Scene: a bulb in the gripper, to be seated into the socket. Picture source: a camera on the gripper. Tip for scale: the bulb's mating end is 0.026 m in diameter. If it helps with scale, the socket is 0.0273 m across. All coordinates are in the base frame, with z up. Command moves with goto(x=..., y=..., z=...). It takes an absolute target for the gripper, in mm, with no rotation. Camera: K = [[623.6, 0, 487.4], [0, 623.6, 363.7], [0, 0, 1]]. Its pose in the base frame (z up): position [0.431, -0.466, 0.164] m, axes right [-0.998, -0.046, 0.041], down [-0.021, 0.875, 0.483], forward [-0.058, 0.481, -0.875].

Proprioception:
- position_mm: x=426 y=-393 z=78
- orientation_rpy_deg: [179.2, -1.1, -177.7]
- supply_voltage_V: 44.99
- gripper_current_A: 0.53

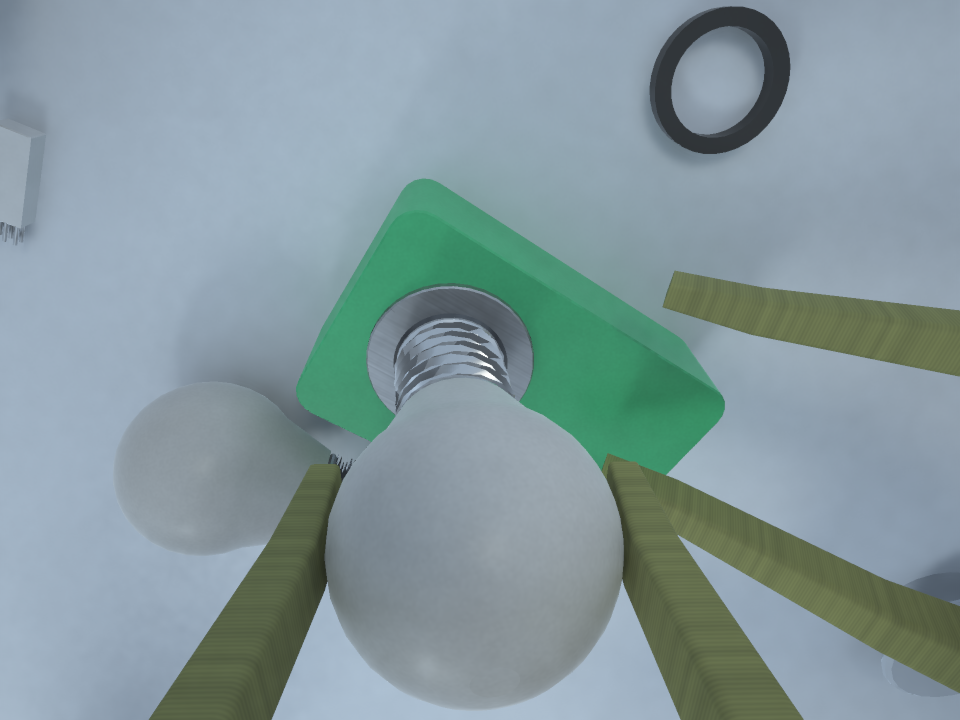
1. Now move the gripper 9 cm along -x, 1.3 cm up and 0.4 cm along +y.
goto(x=336, y=-389, z=91)

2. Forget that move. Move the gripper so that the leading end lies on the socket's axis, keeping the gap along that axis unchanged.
goto(x=426, y=-392, z=78)
